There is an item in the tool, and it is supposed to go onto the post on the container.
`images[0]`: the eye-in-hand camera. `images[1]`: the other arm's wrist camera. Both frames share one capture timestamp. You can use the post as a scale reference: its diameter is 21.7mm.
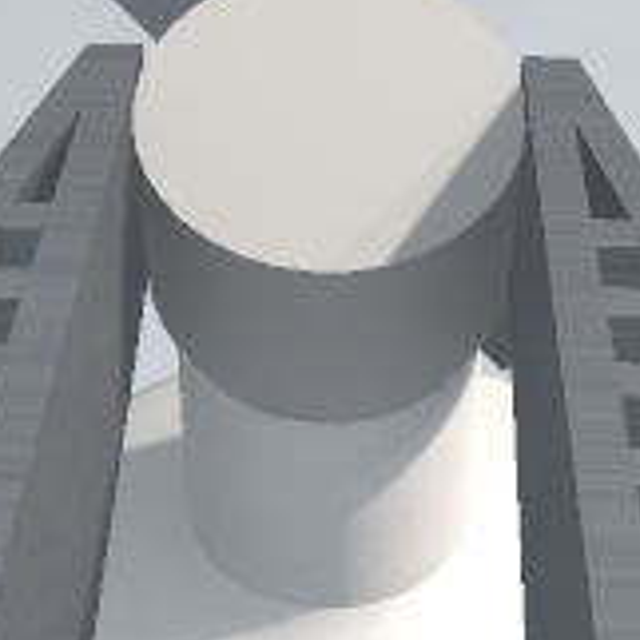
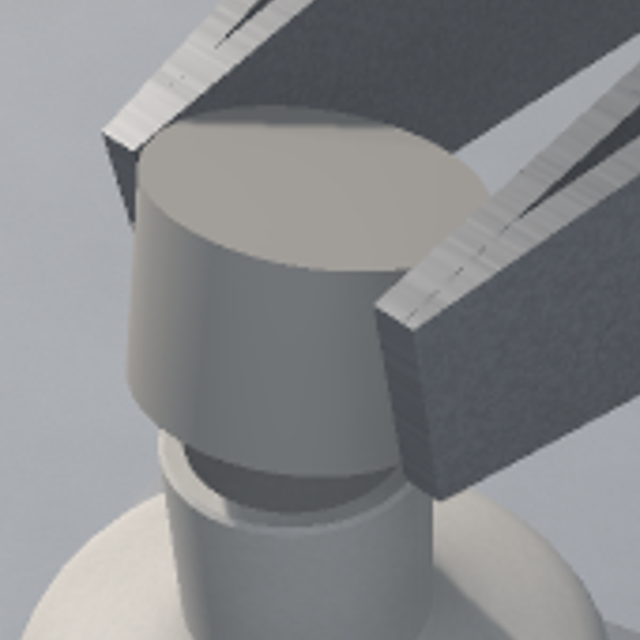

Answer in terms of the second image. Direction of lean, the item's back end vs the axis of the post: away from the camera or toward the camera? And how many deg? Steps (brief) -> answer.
If it were straight, the item would be seen about 49° from end-on
It's seen about 58° from end-on
Its back end leans 58 - 49 = 9° away from the camera, so its lower end points toward the camera
So: 9 deg away

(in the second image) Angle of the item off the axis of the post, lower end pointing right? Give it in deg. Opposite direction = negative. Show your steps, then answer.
Lower end at (291, 384)
10 mm back along its center line: (306, 266)
If it were straight, that would be at (284, 278)
The difference has a component of 23.4 px right
At about 13.86 px/mm, that's 23.4 / 13.86 = 1.7 mm
Its back end leans asin(1.7 / 10) = 10° that way, so its lower end points left
So: -10

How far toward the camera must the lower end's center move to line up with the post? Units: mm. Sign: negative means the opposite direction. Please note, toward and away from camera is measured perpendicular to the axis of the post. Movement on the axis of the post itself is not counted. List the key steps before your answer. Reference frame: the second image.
The second image: lower end at (291, 384), post at (296, 432)
The first image: lower end at (328, 261), post at (329, 317)
Let g be the gap along the axis, d the offset away from the second image's camera, and s the offset to the right in the second image
s ≈ -0.1 mm
In the second image it looks 3.6 mm out along the axis: 0.73 g + 0.68 d = 3.6
In the first image it looks 3.9 mm out along the axis: 0.73 g - 0.45 d - 0.51 s = 3.9
Solving: g = 5.1 mm, d = -0.2 mm
So: -0.2
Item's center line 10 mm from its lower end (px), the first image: (329, 173)
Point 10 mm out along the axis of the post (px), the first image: (329, 209)
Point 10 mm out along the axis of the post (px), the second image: (289, 332)
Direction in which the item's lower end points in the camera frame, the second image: [-0.14, 0.76, 0.63]
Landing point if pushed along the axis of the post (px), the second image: (295, 434)
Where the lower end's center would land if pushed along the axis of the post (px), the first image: (328, 315)

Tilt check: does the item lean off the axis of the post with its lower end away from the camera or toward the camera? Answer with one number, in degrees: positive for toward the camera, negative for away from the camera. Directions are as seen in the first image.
-13
